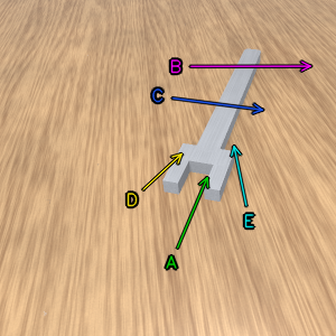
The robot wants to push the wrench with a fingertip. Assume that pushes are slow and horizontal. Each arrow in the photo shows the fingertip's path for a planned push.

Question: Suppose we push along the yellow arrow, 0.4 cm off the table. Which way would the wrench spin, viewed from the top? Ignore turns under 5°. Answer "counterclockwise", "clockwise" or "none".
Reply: none
